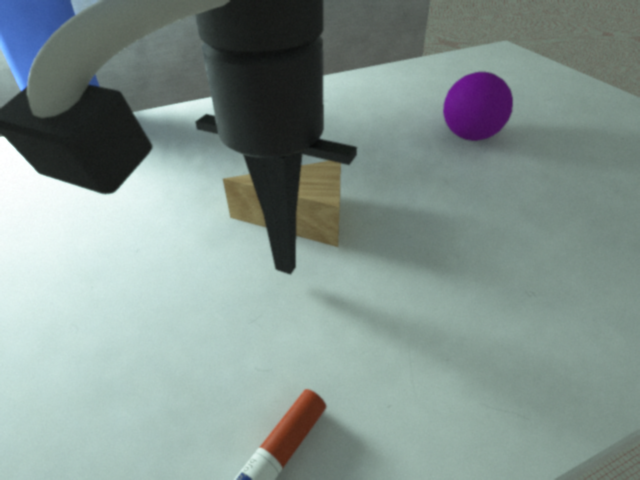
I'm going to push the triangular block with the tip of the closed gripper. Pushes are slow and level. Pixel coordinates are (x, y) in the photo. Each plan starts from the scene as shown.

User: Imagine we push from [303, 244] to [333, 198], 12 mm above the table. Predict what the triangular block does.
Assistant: It slides, and turns counterclockwise by about 55° (seen from above).

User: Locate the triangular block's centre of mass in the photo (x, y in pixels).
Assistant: [301, 200]

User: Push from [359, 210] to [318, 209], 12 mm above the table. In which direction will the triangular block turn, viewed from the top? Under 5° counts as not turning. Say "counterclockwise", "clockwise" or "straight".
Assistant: straight

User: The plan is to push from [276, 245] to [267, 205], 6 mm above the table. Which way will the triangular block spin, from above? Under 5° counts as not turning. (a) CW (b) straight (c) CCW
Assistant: a

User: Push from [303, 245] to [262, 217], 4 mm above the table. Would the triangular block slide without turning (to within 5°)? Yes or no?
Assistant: No

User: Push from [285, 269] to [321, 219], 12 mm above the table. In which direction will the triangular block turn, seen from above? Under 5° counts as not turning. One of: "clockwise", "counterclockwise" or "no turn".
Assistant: counterclockwise

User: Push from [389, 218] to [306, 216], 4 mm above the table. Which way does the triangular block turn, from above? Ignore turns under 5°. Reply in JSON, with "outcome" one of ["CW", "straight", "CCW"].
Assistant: {"outcome": "straight"}

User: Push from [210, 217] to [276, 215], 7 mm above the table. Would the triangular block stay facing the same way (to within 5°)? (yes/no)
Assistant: no

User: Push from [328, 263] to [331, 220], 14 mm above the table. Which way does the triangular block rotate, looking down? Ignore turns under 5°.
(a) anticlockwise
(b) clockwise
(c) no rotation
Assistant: a

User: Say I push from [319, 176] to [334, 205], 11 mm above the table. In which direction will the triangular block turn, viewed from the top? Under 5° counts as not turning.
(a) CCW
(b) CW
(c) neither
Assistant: b

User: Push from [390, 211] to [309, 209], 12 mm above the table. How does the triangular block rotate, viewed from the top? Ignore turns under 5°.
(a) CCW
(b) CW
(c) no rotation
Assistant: c

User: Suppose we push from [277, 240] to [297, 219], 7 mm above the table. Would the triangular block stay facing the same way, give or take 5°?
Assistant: Yes.
